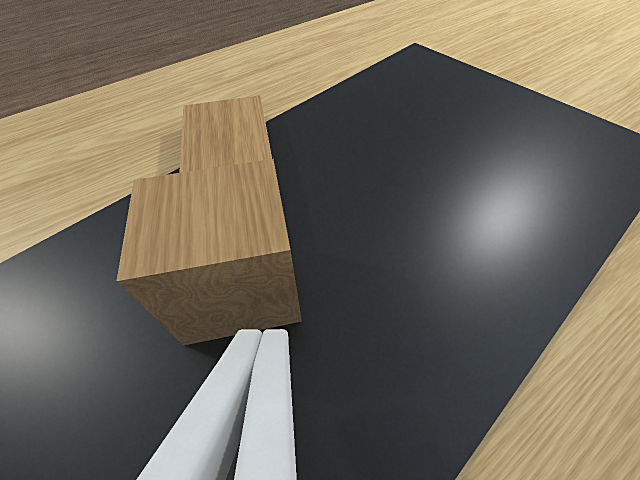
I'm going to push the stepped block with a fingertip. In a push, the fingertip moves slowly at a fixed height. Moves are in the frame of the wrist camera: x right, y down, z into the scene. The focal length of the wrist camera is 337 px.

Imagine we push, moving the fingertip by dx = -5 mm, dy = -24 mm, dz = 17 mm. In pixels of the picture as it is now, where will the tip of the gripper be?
(258, 273)

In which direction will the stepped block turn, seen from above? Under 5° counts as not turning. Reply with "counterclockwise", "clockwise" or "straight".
straight

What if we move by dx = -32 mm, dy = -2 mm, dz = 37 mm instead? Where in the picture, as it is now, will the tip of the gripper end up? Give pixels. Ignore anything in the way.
(205, 318)
